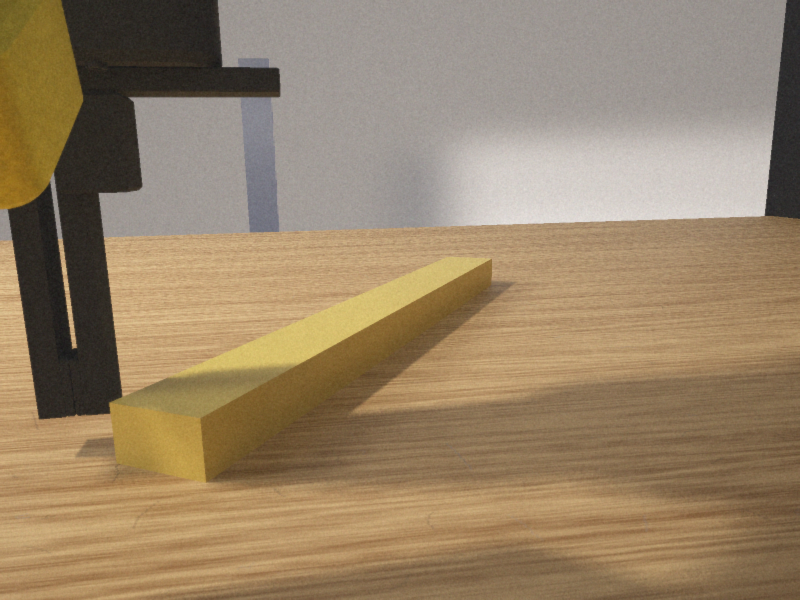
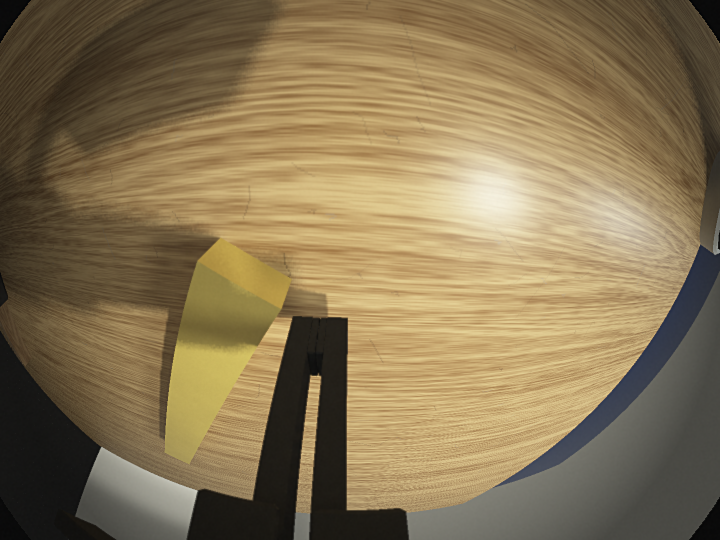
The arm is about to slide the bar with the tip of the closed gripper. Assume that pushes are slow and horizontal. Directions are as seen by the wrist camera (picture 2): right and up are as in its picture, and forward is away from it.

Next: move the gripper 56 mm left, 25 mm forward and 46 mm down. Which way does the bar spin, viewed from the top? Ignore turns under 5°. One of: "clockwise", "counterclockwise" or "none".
none
